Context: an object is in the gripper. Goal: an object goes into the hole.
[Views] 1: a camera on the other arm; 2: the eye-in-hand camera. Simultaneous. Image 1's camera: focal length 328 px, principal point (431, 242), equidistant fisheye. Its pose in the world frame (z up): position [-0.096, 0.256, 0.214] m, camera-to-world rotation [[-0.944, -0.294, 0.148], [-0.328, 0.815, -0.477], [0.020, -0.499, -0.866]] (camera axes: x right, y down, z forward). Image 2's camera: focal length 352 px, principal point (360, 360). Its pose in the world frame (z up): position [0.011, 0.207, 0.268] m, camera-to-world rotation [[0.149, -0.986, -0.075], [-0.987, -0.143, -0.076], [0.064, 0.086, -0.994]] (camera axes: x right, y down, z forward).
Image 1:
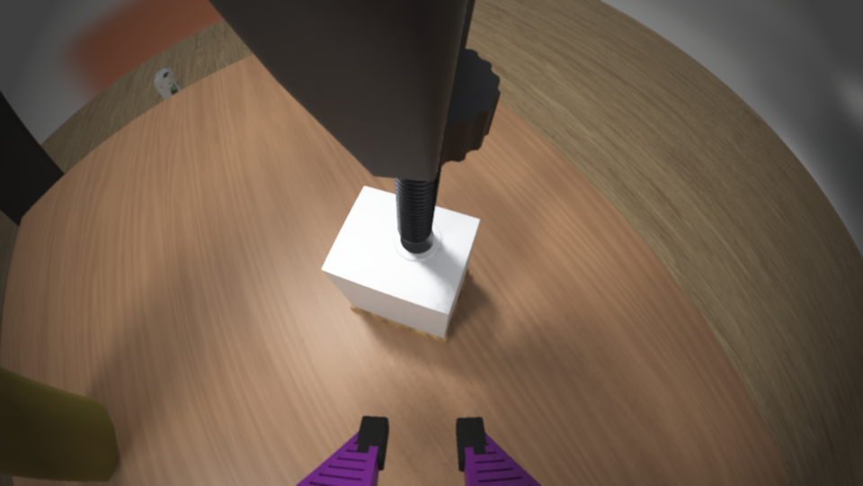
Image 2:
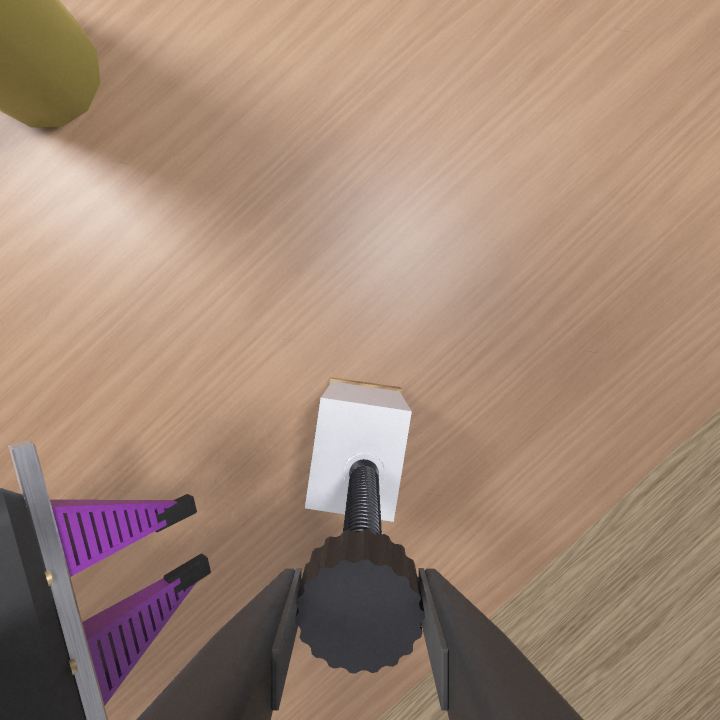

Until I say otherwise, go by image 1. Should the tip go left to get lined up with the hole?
no

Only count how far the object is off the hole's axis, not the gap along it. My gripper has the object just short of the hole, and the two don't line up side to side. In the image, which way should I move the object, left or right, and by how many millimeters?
Right, 0.8 mm

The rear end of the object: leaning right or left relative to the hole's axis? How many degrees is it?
right, 4.0 degrees

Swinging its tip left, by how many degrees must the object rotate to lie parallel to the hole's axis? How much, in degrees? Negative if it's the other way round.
-4.0

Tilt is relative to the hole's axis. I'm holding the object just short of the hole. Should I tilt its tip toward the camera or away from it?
Toward the camera.

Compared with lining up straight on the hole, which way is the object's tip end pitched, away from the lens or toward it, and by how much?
Away from the lens, 2.1°

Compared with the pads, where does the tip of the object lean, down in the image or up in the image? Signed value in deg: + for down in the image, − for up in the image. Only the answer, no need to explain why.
-1.6
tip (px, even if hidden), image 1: (414, 228)
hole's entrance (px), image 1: (417, 237)
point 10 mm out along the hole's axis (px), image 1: (416, 228)
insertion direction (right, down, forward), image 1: [0.01, 0.43, 0.90]
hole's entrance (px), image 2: (364, 473)
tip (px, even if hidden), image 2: (364, 478)
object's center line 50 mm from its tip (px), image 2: (361, 541)
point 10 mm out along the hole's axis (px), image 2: (364, 481)
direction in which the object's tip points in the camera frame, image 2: [0.03, -0.15, 0.99]
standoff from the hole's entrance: 8.8 mm
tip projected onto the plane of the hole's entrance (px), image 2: (364, 472)
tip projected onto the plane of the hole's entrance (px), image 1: (415, 237)

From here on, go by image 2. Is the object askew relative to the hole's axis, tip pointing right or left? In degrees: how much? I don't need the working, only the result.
right, 0.8 degrees

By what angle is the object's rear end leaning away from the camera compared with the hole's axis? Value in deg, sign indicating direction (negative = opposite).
4.4

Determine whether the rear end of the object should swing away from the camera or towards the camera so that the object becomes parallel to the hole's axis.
towards
